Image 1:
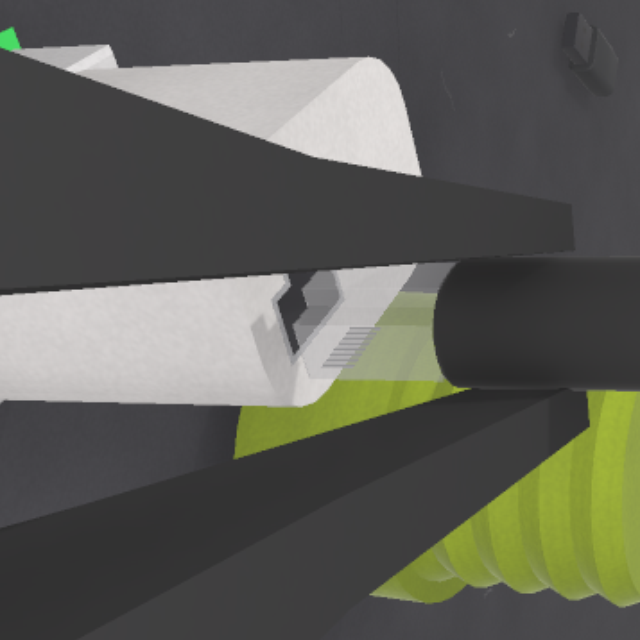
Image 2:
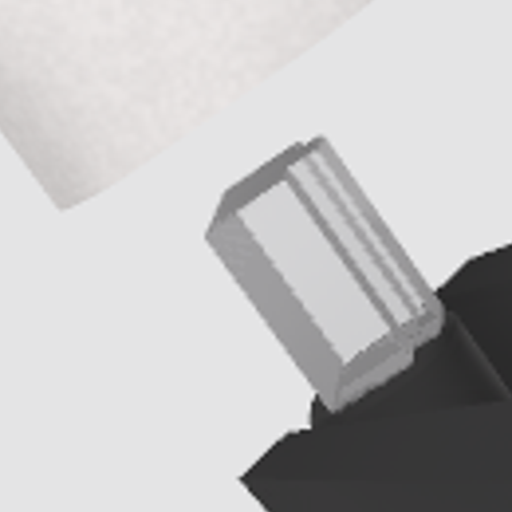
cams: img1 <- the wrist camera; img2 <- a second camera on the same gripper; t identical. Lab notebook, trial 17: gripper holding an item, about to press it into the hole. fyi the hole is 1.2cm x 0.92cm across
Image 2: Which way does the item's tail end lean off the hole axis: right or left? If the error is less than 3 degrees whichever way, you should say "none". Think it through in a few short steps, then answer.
Tip at [252, 186]
10 mm back along its center line: [336, 305]
If it were straight, that would be at [336, 305]
The difference has a component of 0.0 px right
At about 14.72 px/mm, that's 0.0 / 14.72 = 0.0 mm
Its tail end leans asin(0.0 / 10) = 0° that way
=> none
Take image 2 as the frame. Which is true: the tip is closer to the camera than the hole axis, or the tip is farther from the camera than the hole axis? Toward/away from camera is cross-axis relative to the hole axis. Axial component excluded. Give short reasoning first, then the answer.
Image 2: tip at [252, 186], hole at [191, 108]
Image 1: tip at [324, 320], hole at [309, 299]
Let g be the gap along the axis, d the offset away from image 2's camera, and s the offset to the right in image 2
s ≈ 0.3 mm
In image 2 it looks 6.5 mm out along the axis: 0.99 g - 0.1 d = 6.5
In image 1 it looks 1.5 mm out along the axis: 0.87 g + 0.46 d - 0.16 s = 1.5
Solving: g = 5.8 mm, d = -7.6 mm
=> Closer
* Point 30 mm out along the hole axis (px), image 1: [566, 300]
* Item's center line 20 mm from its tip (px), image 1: [505, 321]
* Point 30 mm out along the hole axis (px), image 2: [432, 448]
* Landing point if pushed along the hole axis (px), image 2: [202, 115]
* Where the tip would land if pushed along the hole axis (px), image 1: [274, 320]
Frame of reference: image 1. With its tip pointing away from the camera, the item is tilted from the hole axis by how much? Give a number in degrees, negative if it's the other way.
0
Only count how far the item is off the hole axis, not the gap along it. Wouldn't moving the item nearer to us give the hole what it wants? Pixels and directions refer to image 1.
No
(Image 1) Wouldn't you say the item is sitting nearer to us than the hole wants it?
Yes
